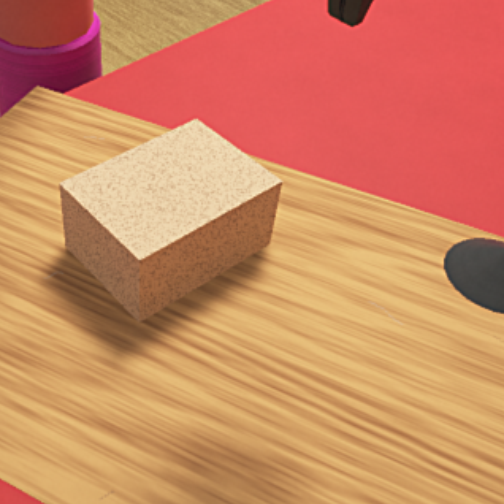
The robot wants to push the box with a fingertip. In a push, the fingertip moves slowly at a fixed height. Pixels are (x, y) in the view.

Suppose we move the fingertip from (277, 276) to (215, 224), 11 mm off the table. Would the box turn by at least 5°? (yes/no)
yes
